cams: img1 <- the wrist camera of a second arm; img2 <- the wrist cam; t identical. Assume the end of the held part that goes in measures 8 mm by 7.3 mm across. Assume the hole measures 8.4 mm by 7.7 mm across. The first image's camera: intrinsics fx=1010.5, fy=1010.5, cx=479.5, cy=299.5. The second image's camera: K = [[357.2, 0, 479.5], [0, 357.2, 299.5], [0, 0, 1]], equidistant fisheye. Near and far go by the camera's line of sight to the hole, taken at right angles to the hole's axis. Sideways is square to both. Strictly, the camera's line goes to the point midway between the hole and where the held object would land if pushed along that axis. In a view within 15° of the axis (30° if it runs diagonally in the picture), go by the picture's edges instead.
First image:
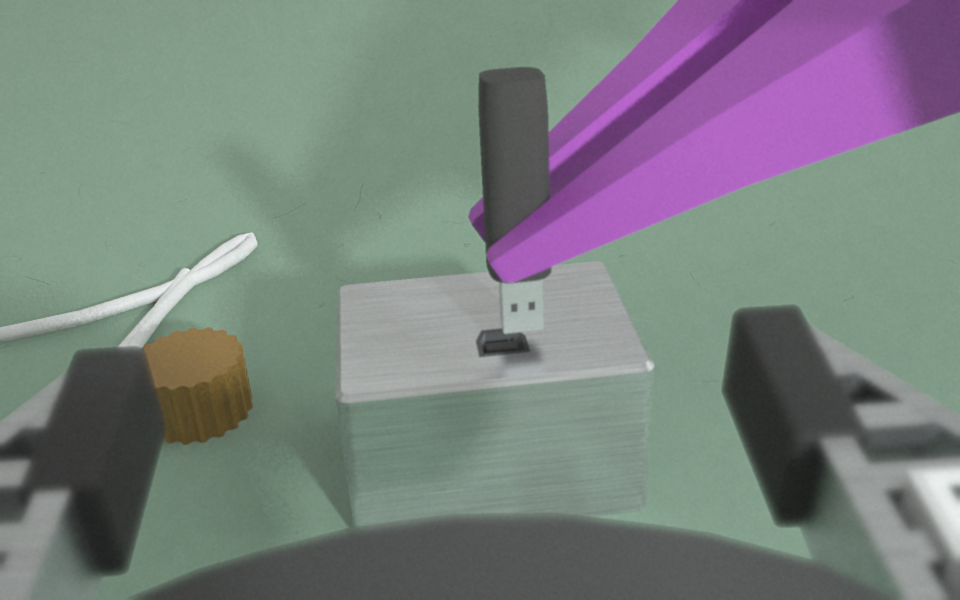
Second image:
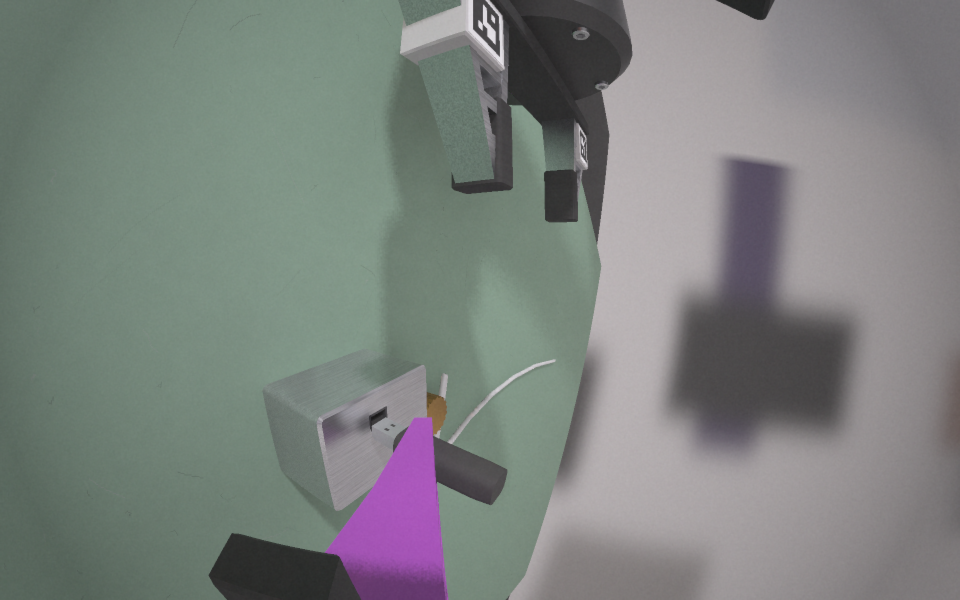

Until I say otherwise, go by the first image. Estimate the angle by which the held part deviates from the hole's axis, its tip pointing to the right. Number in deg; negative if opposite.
+1
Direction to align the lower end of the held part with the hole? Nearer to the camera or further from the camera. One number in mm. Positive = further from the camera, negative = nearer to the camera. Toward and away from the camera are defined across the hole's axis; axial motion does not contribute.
-0.8
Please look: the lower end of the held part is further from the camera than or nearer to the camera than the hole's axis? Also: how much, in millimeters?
0.8 mm further
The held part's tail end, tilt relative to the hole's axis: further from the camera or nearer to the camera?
further
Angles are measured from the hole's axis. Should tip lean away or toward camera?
away
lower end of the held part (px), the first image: [520, 324]
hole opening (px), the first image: [501, 341]
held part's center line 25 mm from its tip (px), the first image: [516, 208]
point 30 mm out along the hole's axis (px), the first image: [497, 209]
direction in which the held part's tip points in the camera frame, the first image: [0.05, 0.90, 0.43]
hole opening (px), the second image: [378, 421]
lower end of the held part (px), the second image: [378, 429]
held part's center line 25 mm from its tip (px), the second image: [432, 457]
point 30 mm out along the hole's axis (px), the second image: [442, 446]
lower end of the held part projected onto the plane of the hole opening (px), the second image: [371, 426]
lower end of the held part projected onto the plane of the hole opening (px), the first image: [521, 338]
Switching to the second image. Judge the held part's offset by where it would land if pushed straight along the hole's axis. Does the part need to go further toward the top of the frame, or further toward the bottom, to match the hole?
Further toward the top
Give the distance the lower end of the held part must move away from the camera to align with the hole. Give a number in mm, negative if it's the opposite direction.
+2.9
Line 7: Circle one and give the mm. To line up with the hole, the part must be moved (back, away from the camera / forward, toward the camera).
Back, away from the camera, 2.9 mm
